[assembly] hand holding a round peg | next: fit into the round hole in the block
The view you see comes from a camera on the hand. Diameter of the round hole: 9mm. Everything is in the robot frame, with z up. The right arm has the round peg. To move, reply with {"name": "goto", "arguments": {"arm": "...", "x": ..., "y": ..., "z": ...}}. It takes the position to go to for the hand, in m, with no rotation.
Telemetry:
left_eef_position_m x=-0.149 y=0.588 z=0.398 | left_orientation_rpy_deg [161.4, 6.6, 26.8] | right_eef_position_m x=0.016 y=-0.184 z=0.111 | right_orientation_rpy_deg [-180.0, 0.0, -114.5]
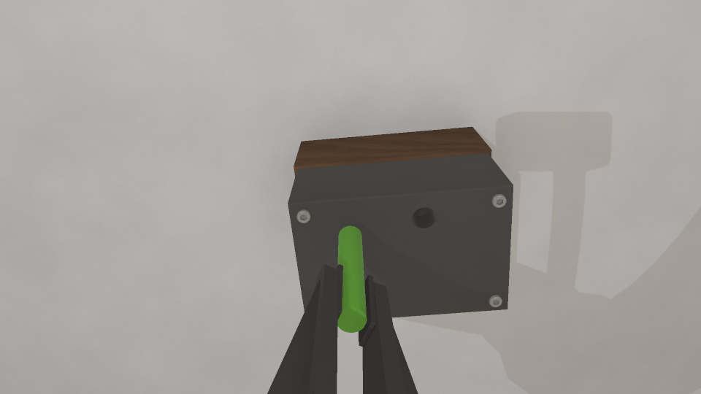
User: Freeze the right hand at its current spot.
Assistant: {"name": "goto", "arguments": {"arm": "right", "x": 0.016, "y": -0.184, "z": 0.111}}

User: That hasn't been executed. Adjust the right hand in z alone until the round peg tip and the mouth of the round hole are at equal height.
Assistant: {"name": "goto", "arguments": {"arm": "right", "x": 0.016, "y": -0.184, "z": 0.105}}
